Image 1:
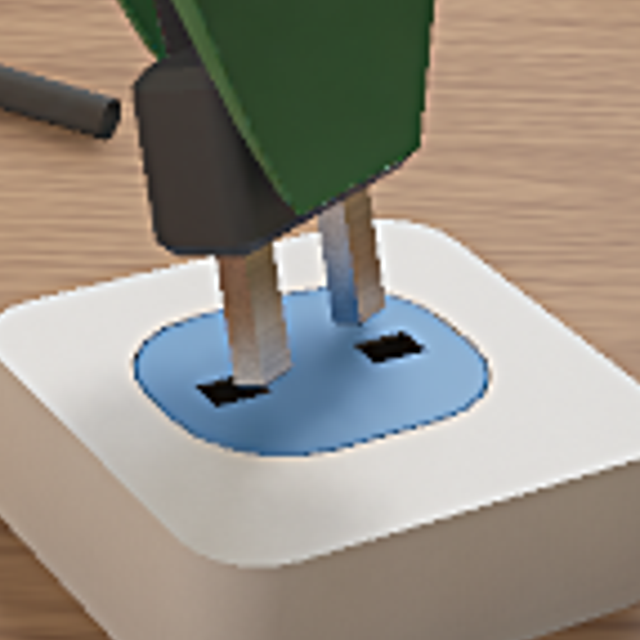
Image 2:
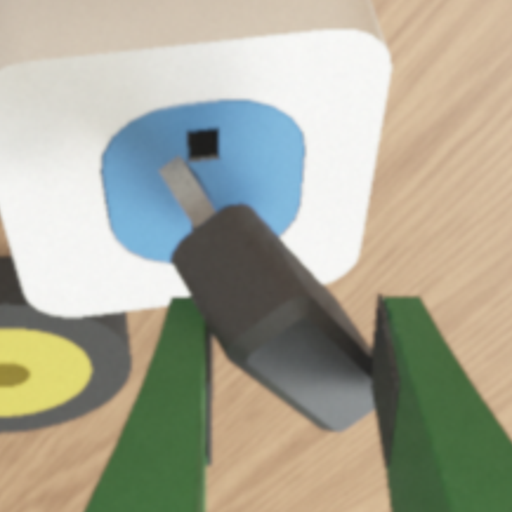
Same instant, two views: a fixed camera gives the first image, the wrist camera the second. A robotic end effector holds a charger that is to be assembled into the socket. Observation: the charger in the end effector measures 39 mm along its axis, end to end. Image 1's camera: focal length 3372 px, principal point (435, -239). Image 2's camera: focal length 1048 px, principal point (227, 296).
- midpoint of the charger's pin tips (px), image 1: (313, 348)
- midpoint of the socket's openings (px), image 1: (312, 368)

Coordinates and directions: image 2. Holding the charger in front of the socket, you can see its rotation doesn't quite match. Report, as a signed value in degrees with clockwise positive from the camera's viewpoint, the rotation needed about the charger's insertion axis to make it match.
+27 degrees

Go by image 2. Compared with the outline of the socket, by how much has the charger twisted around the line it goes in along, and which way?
Anticlockwise, 27°.
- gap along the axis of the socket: 2.6 mm
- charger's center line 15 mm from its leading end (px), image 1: (295, 226)

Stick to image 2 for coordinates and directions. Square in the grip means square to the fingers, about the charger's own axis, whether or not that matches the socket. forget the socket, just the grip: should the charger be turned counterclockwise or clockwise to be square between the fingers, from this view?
clockwise

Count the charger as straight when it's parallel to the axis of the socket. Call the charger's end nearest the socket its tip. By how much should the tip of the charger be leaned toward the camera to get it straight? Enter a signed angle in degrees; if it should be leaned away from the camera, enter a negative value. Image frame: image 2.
2°

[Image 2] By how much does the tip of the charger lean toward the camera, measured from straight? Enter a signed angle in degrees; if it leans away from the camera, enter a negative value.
-2°
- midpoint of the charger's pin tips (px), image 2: (208, 201)
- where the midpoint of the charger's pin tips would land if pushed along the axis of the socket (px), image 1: (312, 367)

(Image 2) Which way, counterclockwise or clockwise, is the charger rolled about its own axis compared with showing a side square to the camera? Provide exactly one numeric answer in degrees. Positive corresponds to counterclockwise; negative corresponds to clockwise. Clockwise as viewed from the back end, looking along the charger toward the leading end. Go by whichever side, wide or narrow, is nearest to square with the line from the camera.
+8
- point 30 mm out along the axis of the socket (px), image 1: (331, 141)
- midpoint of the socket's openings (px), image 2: (204, 189)
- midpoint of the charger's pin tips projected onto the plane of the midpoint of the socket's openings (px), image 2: (206, 189)
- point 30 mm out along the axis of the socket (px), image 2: (231, 342)

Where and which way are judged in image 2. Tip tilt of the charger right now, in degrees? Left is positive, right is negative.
+18°

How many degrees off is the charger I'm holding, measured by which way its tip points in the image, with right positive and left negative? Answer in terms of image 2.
-18°
